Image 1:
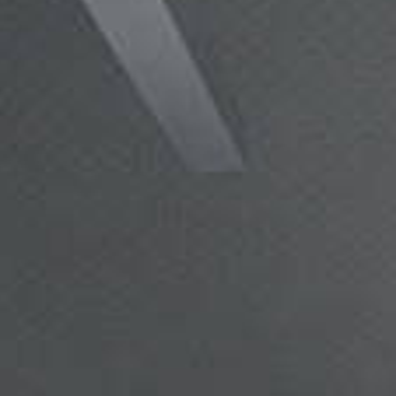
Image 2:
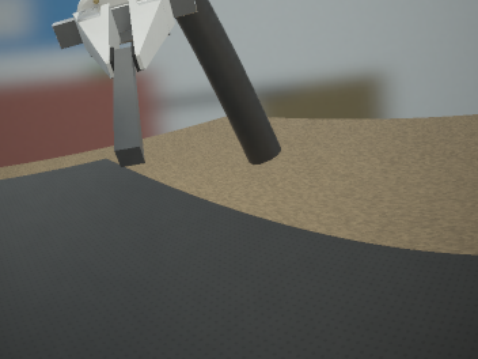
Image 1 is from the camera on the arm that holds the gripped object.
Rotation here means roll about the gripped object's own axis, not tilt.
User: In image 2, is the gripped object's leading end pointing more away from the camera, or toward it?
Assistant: Toward
